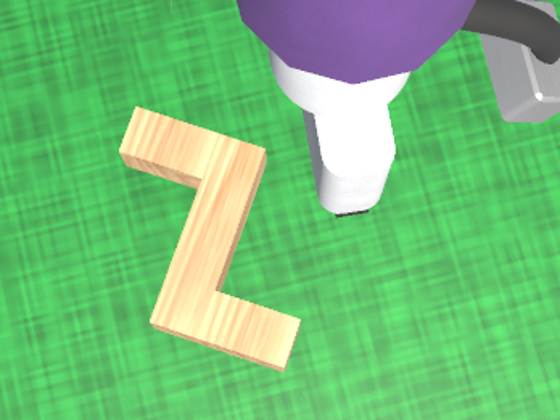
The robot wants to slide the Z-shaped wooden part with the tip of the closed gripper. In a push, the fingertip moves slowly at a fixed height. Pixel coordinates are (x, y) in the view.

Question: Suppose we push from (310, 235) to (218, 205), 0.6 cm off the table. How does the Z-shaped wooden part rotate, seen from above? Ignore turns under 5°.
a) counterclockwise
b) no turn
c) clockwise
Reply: a
